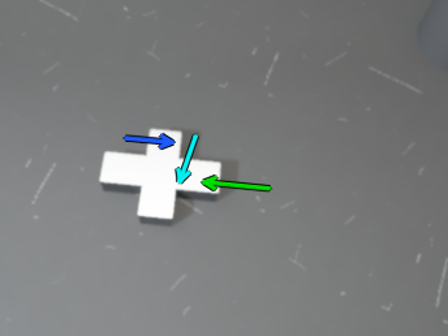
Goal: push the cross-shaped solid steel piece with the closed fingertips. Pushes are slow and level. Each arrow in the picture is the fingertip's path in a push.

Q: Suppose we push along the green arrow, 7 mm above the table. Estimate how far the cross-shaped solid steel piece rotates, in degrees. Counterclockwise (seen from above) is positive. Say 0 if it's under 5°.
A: 0
